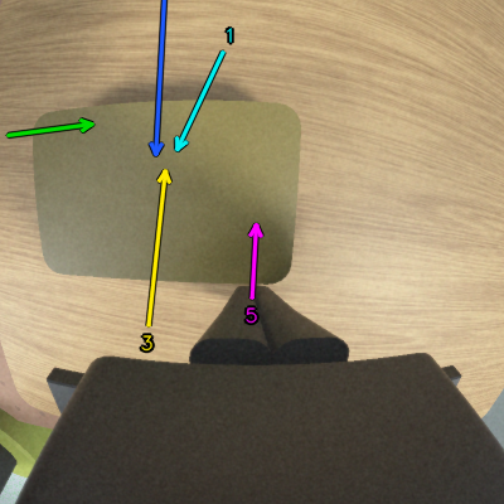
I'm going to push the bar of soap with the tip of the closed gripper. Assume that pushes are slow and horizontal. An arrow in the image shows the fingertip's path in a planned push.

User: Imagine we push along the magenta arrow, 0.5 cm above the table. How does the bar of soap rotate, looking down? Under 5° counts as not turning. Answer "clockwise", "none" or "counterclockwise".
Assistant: counterclockwise
